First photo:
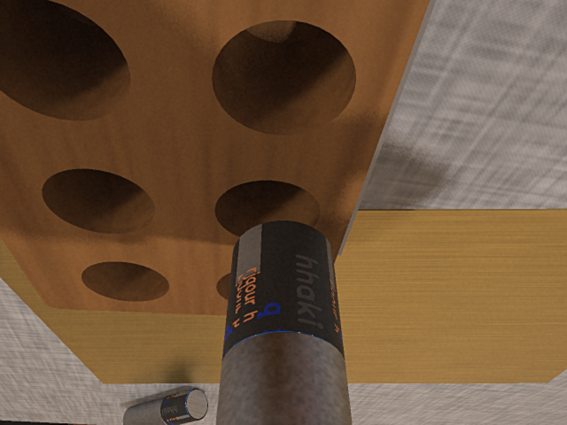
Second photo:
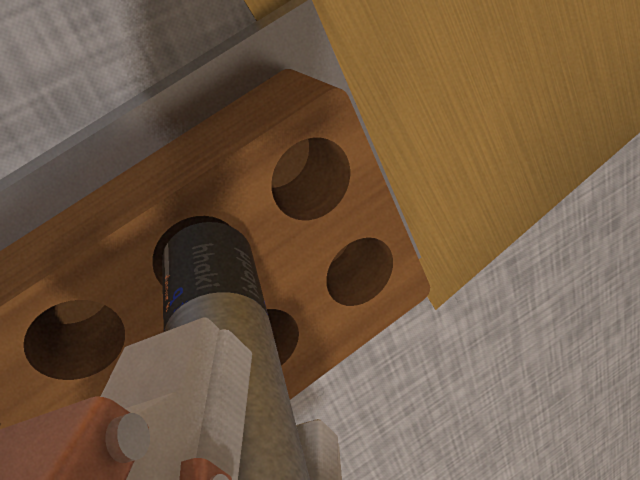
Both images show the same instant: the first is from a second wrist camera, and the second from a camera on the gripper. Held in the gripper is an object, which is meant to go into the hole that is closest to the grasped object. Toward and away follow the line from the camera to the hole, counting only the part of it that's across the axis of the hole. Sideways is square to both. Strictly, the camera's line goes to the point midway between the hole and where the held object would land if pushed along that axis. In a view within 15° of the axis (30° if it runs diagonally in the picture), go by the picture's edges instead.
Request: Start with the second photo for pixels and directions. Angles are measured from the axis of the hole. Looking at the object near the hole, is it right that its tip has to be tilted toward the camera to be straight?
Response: No
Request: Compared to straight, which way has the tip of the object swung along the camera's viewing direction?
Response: Toward the camera
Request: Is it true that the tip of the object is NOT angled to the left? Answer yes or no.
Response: yes
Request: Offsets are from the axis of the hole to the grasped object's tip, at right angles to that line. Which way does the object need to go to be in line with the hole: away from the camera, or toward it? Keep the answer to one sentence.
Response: It needs to go away from the camera.
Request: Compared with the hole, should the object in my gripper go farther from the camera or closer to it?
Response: It should go farther from the camera.
